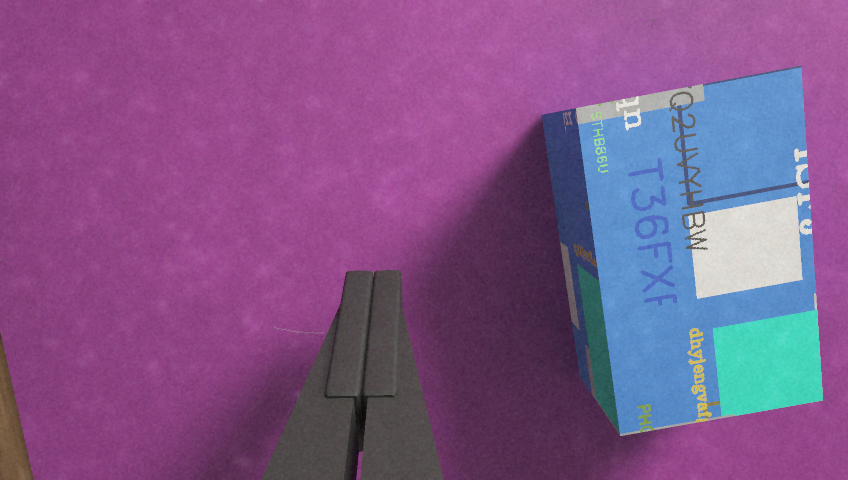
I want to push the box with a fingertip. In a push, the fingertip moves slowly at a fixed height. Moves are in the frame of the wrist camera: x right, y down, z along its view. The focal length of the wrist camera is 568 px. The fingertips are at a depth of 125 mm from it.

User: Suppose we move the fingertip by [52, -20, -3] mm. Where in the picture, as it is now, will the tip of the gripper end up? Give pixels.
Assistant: [615, 207]

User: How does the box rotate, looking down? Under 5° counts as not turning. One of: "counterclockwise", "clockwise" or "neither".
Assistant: clockwise
